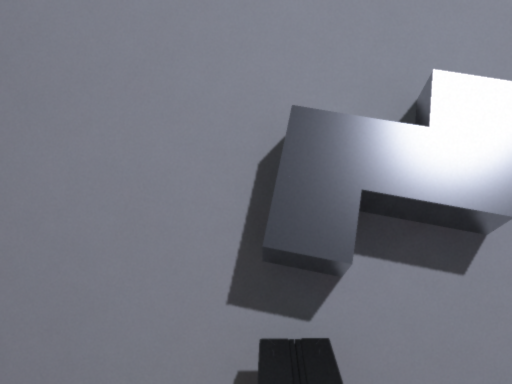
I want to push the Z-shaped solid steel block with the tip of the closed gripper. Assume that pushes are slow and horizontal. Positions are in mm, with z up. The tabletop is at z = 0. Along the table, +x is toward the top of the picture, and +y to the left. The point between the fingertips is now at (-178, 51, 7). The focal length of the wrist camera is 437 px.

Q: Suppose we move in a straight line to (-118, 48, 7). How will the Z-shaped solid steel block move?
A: It slides, and turns clockwise by about 25° (seen from above).

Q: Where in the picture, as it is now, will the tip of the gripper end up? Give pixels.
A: (297, 181)

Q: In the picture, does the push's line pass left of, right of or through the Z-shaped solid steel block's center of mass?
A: Left of it
